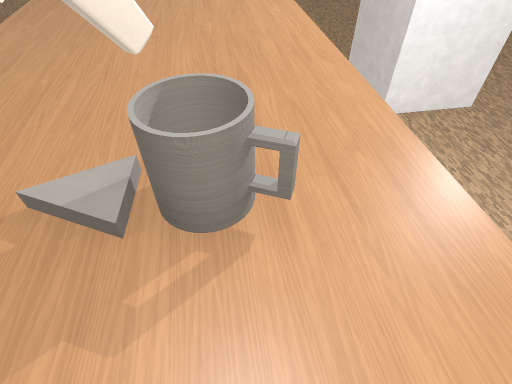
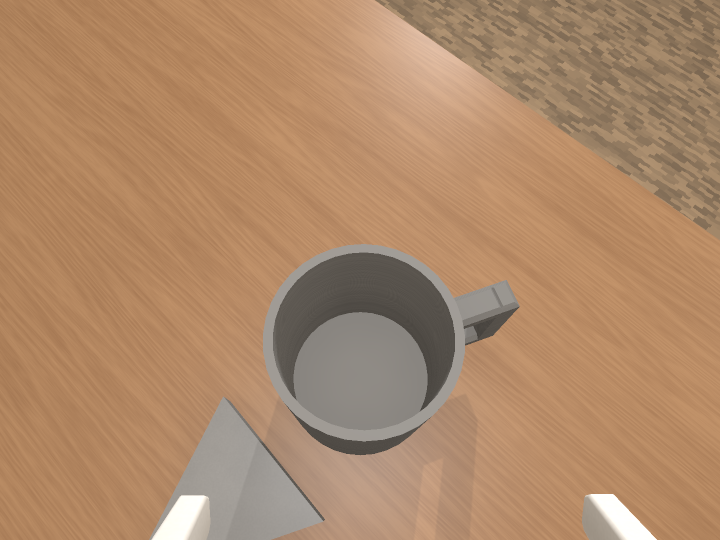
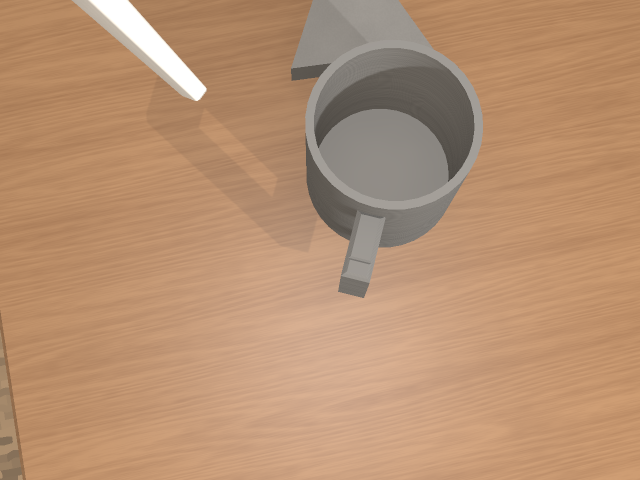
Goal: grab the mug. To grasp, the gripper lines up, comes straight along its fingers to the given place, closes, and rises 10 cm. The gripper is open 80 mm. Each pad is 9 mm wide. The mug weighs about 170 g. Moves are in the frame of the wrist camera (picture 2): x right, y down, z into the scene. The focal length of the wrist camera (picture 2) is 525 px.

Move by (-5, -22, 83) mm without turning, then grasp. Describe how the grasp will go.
It's held firmly, and lifts cleanly.
